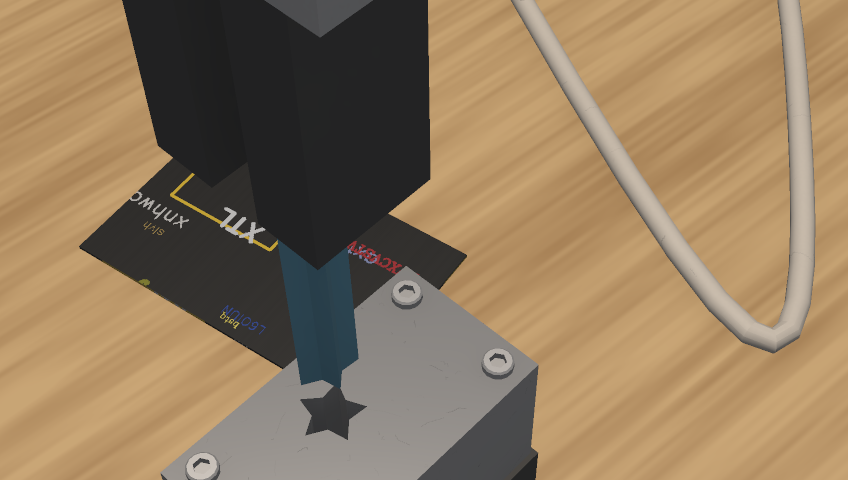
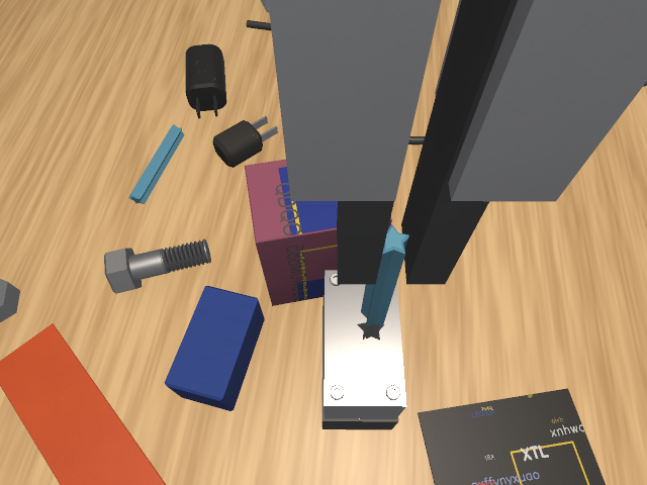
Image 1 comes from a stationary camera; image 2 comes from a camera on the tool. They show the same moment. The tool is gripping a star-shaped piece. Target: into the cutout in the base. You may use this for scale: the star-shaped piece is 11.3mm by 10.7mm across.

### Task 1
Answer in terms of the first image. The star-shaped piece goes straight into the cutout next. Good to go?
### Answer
Yes. It's lined up and straight, so slide it straight in.
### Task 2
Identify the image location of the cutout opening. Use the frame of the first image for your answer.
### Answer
(331, 412)
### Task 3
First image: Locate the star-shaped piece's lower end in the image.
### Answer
(325, 366)
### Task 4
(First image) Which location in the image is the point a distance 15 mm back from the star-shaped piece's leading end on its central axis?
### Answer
(319, 317)
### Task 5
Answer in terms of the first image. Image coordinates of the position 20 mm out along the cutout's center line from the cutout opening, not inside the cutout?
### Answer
(323, 352)
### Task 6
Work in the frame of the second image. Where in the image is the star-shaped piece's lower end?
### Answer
(373, 316)
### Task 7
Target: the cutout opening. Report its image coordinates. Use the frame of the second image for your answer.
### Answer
(371, 328)
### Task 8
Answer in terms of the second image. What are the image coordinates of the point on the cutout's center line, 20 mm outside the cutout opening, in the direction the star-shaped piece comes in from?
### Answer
(375, 313)
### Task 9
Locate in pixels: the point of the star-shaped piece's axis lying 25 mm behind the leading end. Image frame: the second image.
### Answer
(379, 293)
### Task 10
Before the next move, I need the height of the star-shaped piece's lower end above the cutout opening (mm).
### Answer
16
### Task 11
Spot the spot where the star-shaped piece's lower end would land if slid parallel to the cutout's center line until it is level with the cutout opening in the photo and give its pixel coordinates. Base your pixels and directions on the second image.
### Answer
(370, 328)
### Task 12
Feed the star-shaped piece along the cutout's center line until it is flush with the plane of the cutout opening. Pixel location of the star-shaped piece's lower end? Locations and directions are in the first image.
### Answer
(331, 412)
